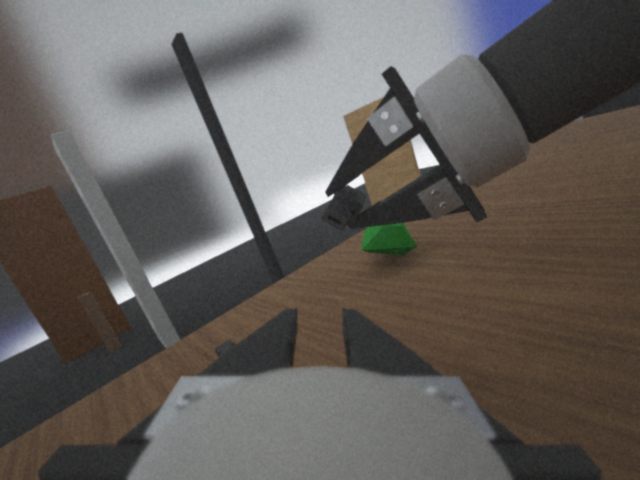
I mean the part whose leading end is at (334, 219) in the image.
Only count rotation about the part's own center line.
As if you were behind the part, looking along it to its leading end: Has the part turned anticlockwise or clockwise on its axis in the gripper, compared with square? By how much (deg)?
Clockwise, 28 degrees
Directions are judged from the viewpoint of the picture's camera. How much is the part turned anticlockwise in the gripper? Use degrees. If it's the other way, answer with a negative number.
28
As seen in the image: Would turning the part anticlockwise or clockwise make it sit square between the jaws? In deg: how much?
Clockwise, 28 degrees
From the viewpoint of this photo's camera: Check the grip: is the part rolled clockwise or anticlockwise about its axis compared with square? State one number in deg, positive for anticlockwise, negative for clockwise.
28
